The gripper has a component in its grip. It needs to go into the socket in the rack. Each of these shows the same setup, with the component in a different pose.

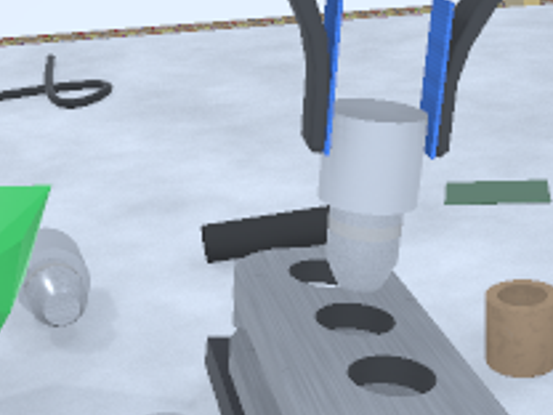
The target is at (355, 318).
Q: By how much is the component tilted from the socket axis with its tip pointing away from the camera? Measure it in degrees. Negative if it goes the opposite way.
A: 0

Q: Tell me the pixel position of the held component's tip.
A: (359, 283)

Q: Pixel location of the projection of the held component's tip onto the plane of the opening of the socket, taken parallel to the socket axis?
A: (355, 318)

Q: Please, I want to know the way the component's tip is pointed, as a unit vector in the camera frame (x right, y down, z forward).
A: [-0.11, 0.92, 0.37]

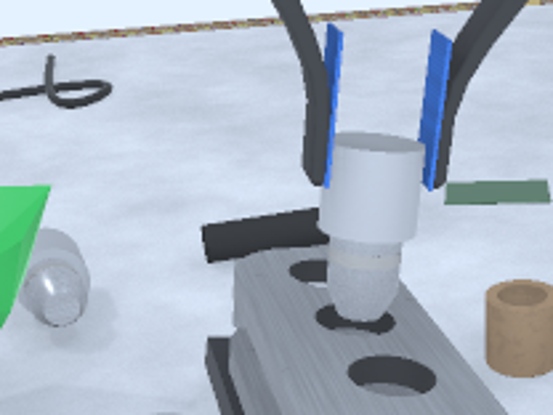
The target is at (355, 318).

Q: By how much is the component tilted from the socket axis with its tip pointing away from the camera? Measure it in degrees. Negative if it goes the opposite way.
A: -4

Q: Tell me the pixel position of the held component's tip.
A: (359, 313)

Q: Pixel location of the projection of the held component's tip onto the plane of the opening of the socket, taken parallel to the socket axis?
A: (359, 318)

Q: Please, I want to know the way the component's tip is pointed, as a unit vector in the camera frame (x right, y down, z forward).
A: [-0.09, 0.95, 0.31]

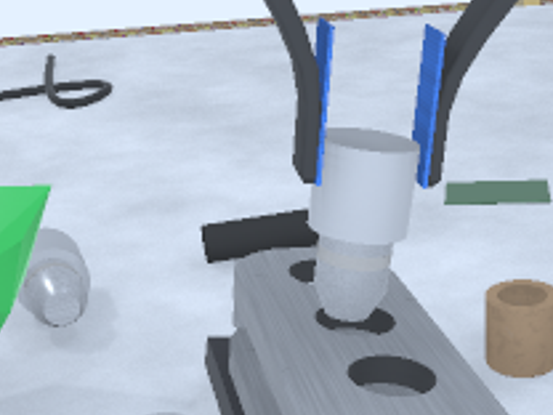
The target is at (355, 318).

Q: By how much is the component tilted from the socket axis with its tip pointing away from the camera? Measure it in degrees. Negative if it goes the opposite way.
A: -2

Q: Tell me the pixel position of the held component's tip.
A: (346, 312)

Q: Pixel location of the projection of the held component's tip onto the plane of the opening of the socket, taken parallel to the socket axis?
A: (345, 324)

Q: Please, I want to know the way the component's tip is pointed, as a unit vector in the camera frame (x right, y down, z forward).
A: [-0.14, 0.93, 0.34]

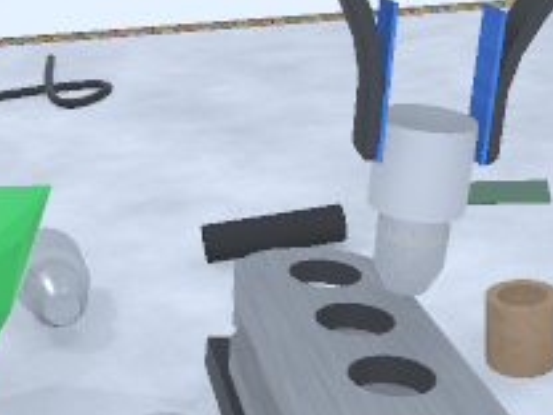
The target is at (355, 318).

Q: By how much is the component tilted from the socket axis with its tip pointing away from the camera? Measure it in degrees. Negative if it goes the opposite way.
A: 3

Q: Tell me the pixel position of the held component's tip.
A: (405, 286)

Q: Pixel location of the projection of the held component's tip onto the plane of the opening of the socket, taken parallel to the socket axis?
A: (401, 318)

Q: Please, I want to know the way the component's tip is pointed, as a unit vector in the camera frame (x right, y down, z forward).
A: [-0.12, 0.90, 0.41]

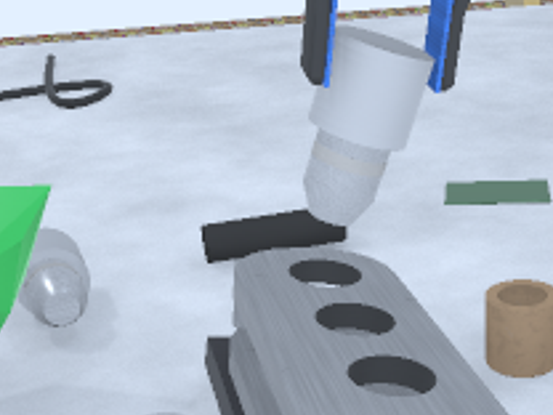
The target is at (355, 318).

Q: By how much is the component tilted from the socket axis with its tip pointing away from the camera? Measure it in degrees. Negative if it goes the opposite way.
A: -1

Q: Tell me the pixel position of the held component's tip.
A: (330, 216)

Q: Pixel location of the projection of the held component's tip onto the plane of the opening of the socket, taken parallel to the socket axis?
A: (321, 313)

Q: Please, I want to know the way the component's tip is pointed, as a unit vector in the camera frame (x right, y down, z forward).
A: [-0.31, 0.89, 0.34]

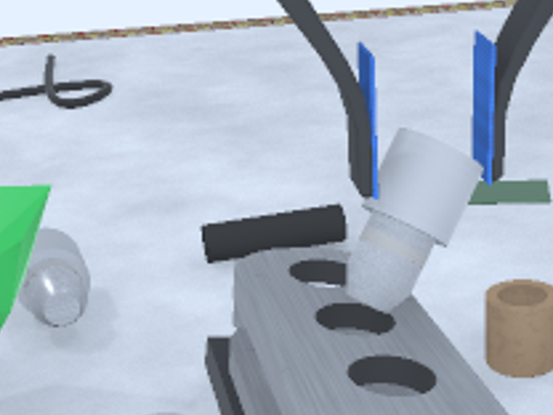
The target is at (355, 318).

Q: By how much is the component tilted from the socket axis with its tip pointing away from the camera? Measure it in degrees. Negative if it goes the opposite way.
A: -22

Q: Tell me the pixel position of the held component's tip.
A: (366, 304)

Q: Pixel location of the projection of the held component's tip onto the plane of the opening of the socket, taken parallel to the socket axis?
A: (365, 314)

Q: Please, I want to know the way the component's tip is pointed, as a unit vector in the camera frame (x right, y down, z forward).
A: [-0.43, 0.90, -0.01]

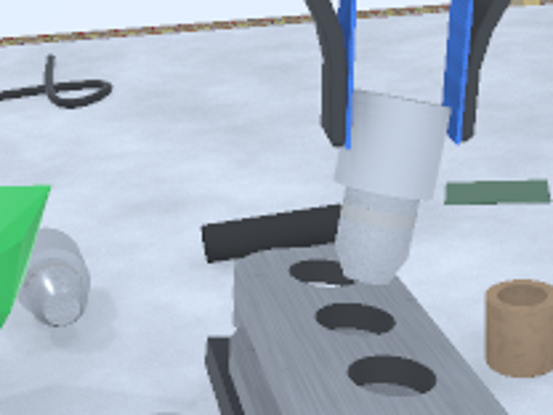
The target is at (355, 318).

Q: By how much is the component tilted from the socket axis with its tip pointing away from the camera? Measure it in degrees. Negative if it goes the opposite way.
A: -10

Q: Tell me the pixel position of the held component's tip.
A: (366, 278)

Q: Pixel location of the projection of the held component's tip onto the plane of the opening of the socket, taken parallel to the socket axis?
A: (361, 330)

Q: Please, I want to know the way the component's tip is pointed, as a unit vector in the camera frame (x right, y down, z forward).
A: [-0.19, 0.96, 0.19]

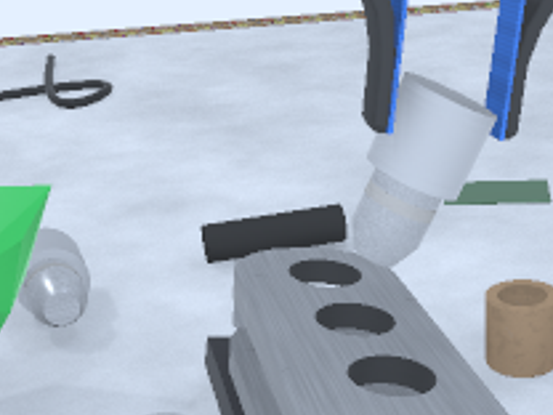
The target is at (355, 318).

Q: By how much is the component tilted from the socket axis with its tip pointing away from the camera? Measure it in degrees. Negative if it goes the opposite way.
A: -4

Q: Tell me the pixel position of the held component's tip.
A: (373, 256)

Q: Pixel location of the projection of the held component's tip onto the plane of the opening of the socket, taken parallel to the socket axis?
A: (367, 318)

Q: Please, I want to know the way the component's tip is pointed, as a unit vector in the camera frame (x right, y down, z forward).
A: [-0.42, 0.86, 0.29]
